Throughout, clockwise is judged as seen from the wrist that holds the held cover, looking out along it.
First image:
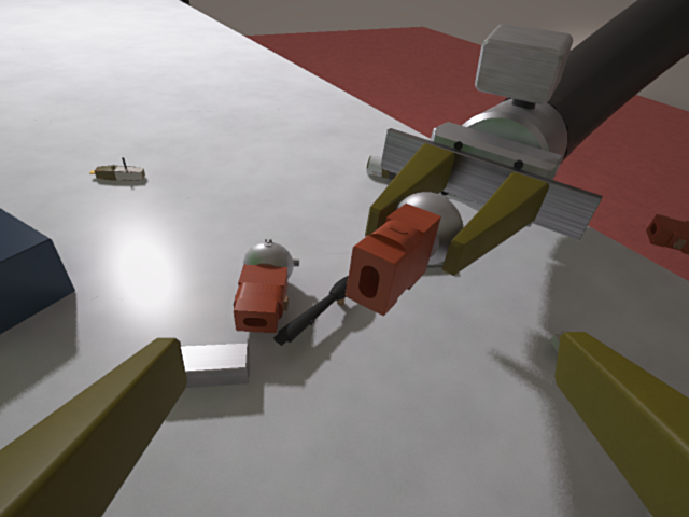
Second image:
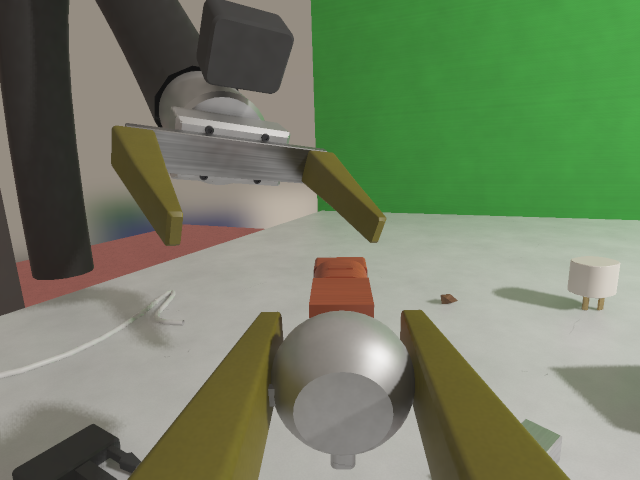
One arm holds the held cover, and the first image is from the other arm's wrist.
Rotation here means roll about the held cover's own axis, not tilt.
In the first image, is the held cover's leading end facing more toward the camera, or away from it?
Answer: Toward
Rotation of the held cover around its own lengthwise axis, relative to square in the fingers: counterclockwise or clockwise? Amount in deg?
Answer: 1 deg clockwise
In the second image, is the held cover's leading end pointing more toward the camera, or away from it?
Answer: Away
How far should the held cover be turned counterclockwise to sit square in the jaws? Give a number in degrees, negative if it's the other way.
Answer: 1
